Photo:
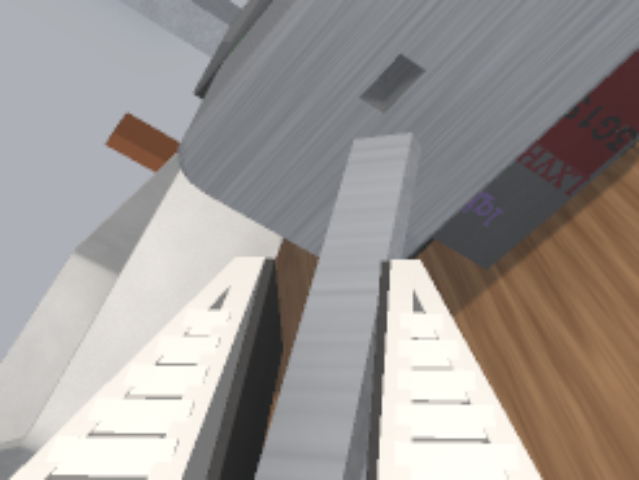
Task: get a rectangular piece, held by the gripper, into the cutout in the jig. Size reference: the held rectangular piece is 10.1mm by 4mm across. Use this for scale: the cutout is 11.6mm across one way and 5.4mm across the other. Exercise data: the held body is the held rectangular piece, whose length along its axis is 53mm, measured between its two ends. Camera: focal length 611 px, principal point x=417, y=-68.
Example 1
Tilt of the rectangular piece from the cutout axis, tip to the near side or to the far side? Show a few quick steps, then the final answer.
If it were straight, the rectangular piece would be seen about 41° from end-on
It's seen about 54° from end-on
Its tail end leans 54 - 41 = 13° to the far side, so its tip points to the near side
Answer: near side
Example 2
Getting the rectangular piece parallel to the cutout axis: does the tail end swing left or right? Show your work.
Tip at x=387, y=144
30 mm back along its center line: x=337, y=353
If it were straight, that would be at x=374, y=327
The difference has a component of 36.0 px left
At about 8.59 px/mm, that's 36.0 / 8.59 = 4.2 mm
Its tail end leans asin(4.2 / 30) = 8° that way, so its tip points right
Answer: right
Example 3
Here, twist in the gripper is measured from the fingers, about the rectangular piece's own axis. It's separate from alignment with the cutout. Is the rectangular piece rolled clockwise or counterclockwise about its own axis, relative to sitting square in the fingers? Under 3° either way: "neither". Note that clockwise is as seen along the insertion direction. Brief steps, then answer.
Across its tip, its midline runs from x=359, y=147 to x=416, y=140
Square in the fingers, that would run from x=356, y=139 to x=418, y=148
So it's rolled about 22° counterclockwise
Answer: counterclockwise
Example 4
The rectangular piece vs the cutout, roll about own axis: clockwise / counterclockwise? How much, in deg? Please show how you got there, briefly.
Across its tip, its midline runs from x=359, y=147 to x=416, y=140
Matched to the cutout, that would run from x=369, y=157 to x=406, y=130
So it's rolled about 31° clockwise
Answer: 31° clockwise
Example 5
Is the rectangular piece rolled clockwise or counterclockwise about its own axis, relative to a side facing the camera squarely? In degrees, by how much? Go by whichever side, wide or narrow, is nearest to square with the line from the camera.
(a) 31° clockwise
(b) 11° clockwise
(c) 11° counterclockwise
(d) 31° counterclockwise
d
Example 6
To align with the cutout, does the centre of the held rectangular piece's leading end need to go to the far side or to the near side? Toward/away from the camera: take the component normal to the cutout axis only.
near side
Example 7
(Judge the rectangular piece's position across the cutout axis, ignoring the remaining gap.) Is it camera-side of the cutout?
No.
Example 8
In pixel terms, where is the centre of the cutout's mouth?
x=392, y=84
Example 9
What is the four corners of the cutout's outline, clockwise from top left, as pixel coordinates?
x=400, y=53, x=425, y=70, x=384, y=113, x=359, y=97
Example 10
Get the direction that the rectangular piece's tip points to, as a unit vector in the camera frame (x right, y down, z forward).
[0.16, -0.55, 0.82]
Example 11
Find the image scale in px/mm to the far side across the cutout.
4.9
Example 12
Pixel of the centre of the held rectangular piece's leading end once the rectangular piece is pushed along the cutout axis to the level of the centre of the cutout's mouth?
x=390, y=105
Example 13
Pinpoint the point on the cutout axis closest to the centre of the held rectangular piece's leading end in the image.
x=389, y=121
